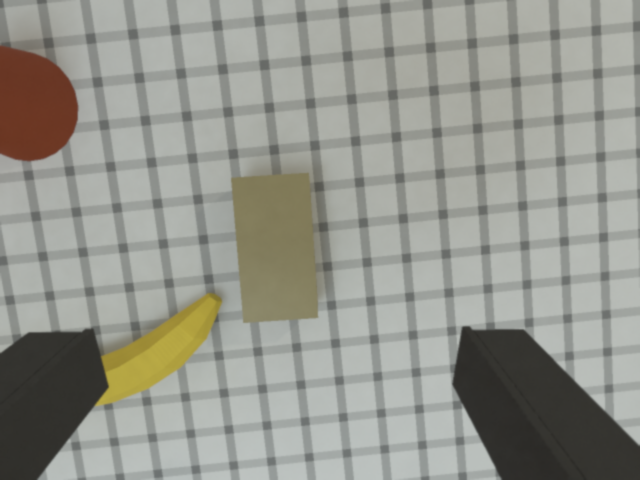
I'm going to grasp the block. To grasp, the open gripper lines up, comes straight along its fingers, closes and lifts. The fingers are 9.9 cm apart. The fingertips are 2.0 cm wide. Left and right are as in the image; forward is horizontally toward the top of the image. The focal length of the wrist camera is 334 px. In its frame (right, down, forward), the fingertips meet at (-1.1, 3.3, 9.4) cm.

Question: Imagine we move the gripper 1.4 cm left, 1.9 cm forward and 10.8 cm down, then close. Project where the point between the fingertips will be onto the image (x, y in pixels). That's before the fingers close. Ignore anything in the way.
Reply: (275, 249)

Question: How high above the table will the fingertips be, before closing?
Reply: 1.0 cm

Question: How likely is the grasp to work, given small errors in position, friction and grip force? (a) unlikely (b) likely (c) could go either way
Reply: b
